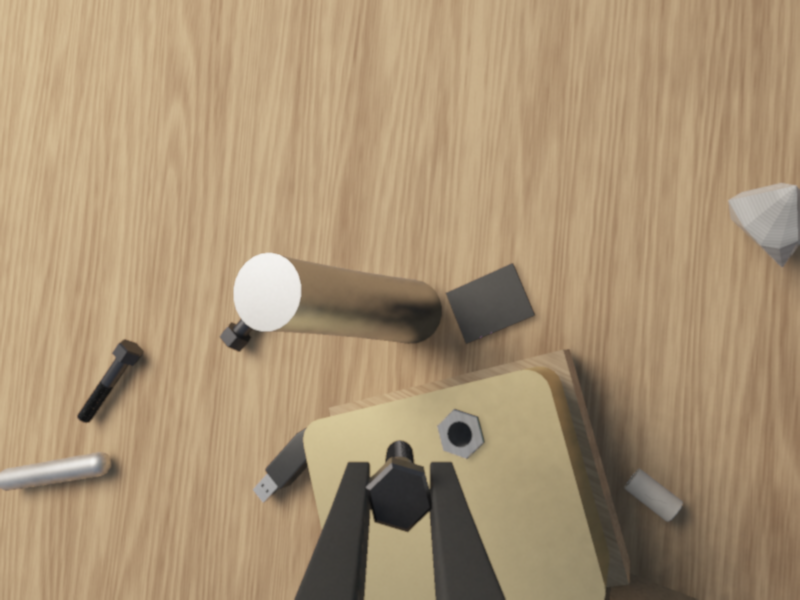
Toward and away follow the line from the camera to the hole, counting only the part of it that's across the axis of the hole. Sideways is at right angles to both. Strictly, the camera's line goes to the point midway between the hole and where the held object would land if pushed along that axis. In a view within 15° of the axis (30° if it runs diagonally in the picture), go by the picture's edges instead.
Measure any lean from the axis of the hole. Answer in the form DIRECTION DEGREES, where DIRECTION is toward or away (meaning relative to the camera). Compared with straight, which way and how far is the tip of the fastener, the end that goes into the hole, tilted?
away 19
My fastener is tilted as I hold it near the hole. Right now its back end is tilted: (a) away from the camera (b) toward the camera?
b
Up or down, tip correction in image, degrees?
Down 10°
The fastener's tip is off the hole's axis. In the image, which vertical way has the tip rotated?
Up
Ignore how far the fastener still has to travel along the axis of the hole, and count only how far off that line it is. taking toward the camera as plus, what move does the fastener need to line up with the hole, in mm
+6.4 mm
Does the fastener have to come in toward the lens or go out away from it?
in
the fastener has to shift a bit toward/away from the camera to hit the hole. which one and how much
toward, 6.4 mm
